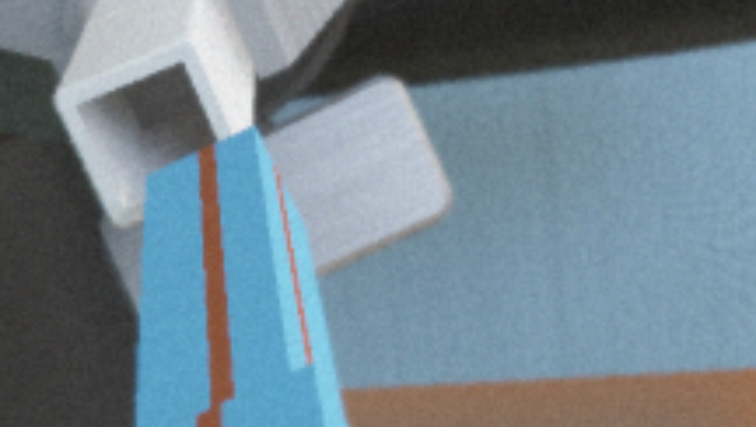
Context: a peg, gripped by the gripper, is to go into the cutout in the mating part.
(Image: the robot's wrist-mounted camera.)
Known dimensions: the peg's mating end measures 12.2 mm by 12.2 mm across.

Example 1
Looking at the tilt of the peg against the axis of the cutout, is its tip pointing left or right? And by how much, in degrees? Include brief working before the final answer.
Tip at [225, 201]
30 mm back along its center line: [236, 326]
If it were straight, that would be at [218, 315]
The difference has a component of 19.7 px right
At about 11.65 px/mm, that's 19.7 / 11.65 = 1.7 mm
Its back end leans asin(1.7 / 30) = 3° that way, so its tip points left
Answer: Left, 3°
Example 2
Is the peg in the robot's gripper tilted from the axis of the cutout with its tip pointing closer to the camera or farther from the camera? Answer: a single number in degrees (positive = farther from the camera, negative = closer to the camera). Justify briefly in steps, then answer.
If it were straight, the peg would be seen about 19° from end-on
It's seen about 21° from end-on
Its back end leans 21 - 19 = 2° farther from the camera, so its tip points closer to the camera
Answer: -2
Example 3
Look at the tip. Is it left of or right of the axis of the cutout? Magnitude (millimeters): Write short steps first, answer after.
Tip at [225, 201], cutout at [152, 136]
Gap along the axis ≈ 8.9 mm
Pushed straight in, it lands at [227, 174]
Its miss has a component of 79.0 px right
Scale that way ≈ 9.37 px/mm
Offset = 79.0 / 9.37 = 8.4 mm
Answer: Right, 8.4 mm
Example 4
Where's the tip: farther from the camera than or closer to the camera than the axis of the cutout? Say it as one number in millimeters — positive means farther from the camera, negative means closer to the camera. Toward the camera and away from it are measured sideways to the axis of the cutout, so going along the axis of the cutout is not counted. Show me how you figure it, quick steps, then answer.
Tip at [225, 201], cutout at [152, 136]
Gap along the axis ≈ 8.9 mm
Pushed straight in, it lands at [227, 174]
Its miss has a component of 27.7 px farther from the camera
Scale that way ≈ 9.0 px/mm
Offset = 27.7 / 9.0 = 3.1 mm
Answer: 3.1
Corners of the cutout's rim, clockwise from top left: [74, 105], [183, 60], [230, 166], [123, 209]
